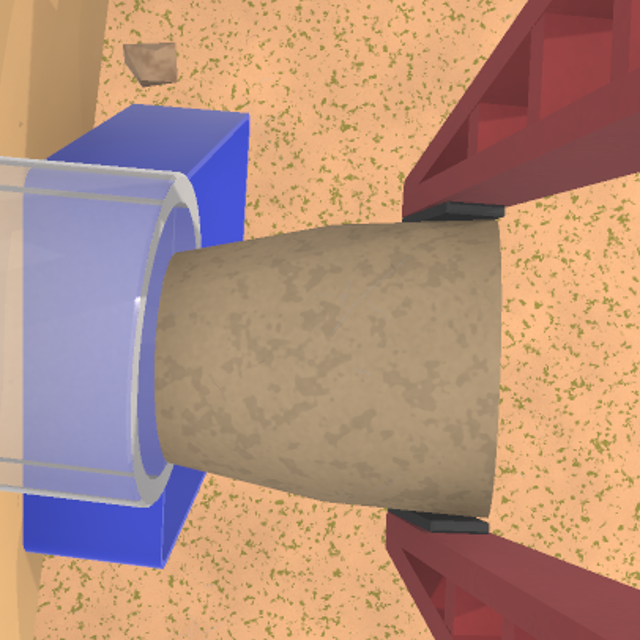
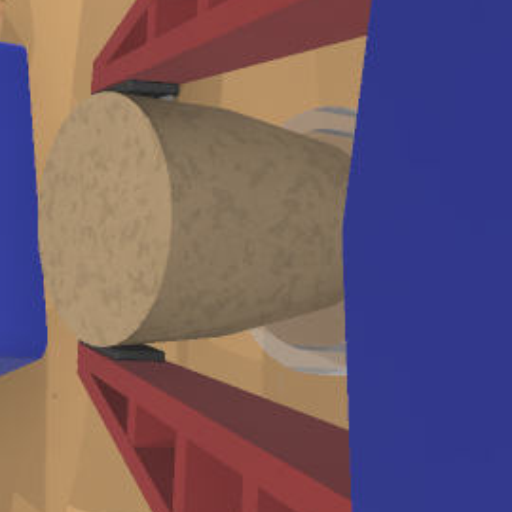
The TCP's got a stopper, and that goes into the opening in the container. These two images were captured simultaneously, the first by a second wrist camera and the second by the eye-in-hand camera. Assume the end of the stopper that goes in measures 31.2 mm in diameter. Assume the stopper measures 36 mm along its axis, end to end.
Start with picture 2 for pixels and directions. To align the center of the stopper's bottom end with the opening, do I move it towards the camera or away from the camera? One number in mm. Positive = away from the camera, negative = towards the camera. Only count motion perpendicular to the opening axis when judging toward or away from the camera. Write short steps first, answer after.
Picture 2: leading end at [311, 225], opening at [311, 238]
Picture 1: leading end at [175, 357], opening at [169, 340]
Let g be the gap along the axis, d the offset away from picture 2's camera, and s the offset downward in picture 2
s ≈ -1.9 mm
In picture 2 it looks 0.2 mm out along the axis: 0.75 g + 0.67 d + 0.01 s = 0.2
In picture 1 it looks 0.8 mm out along the axis: 0.98 g + 0.19 d + 0.01 s = 0.8
Solving: g = 1.0 mm, d = -0.8 mm
So: 0.8
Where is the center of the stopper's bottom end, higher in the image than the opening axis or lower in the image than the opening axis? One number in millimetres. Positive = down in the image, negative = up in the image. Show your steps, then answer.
Leading end at [311, 225], opening at [311, 238]
Gap along the axis ≈ 1.0 mm
Pushed straight in, it lands at [317, 226]
Its miss has a component of 13.2 px up in the image
Scale that way ≈ 6.94 px/mm
Offset = 13.2 / 6.94 = 1.9 mm
So: -1.9
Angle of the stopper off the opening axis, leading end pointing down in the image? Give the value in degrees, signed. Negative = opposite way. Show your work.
Leading end at [311, 225]
30 mm back along its center line: [134, 219]
If it were straight, that would be at [135, 204]
The difference has a component of 15.8 px down in the image
At about 7.57 px/mm, that's 15.8 / 7.57 = 2.1 mm
Its tail end leans asin(2.1 / 30) = 4° that way, so its leading end points up in the image
So: -4
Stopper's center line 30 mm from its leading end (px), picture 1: [439, 366]
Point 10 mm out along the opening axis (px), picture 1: [255, 349]
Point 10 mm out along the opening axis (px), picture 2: [256, 232]
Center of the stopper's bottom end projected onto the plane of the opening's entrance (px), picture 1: [166, 356]
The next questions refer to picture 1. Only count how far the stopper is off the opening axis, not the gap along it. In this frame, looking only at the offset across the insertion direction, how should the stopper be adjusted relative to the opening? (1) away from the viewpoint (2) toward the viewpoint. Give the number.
1
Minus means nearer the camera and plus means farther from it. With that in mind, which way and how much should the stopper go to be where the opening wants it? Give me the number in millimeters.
+0.9 mm
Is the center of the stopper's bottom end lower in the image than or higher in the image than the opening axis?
Lower
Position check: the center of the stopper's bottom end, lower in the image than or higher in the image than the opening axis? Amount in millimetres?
Lower, 1.9 mm
